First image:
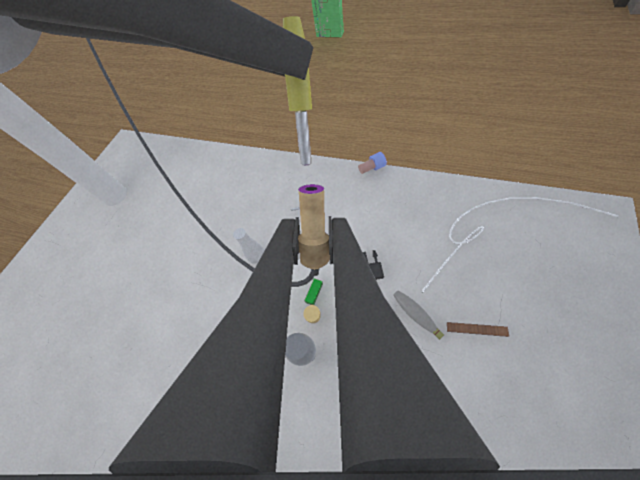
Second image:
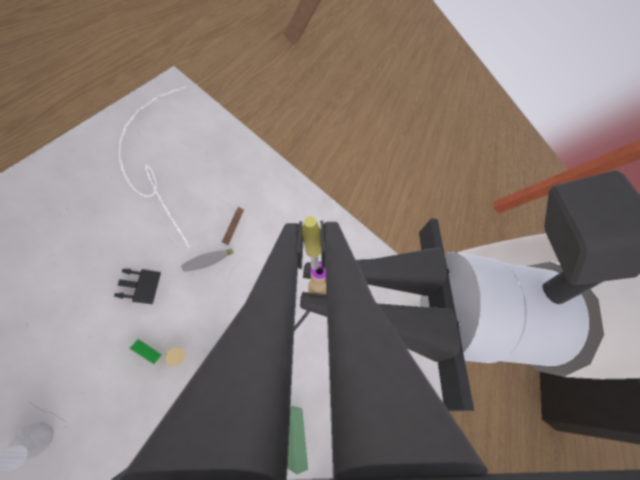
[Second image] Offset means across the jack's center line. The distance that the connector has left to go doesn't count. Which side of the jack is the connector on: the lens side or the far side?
the lens side
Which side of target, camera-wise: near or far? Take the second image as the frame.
Near.
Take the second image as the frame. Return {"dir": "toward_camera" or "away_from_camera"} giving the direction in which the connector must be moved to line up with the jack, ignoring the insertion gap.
{"dir": "away_from_camera"}
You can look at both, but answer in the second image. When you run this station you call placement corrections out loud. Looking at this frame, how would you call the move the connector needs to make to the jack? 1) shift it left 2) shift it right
2
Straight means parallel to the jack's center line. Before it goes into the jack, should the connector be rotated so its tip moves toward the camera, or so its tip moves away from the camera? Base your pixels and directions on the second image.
It should be rotated so its tip moves toward the camera.
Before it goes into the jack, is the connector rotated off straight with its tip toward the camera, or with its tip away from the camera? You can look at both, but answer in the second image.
It's rotated with its tip away from the camera.
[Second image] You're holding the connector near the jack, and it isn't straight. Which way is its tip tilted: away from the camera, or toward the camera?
away
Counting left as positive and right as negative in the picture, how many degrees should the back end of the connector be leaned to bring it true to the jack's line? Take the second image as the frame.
-4°
